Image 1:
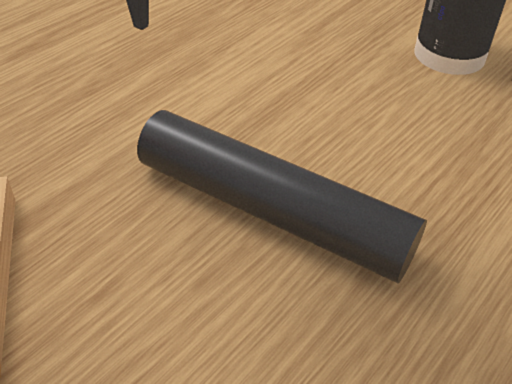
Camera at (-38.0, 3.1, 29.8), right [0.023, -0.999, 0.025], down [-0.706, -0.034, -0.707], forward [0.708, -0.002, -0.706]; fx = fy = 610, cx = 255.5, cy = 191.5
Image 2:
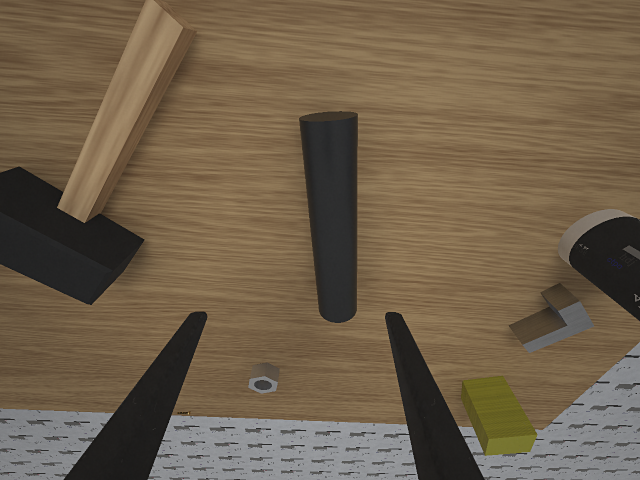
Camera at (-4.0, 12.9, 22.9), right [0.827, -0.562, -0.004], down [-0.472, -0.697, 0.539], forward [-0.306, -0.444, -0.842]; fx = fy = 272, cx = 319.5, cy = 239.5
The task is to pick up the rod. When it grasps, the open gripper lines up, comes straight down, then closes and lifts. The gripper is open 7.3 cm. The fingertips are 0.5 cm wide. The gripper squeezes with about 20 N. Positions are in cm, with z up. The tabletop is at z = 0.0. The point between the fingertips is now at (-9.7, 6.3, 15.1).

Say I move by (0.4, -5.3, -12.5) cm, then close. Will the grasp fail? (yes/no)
no
